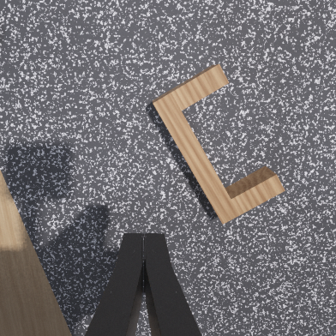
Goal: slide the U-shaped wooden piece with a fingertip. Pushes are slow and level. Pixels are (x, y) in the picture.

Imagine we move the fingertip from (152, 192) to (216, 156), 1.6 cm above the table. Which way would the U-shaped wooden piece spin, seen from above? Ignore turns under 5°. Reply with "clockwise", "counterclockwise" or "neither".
counterclockwise
